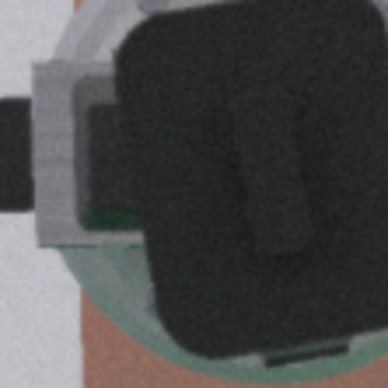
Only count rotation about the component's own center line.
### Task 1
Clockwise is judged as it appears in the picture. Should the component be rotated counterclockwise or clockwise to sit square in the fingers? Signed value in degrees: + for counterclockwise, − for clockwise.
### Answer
-9
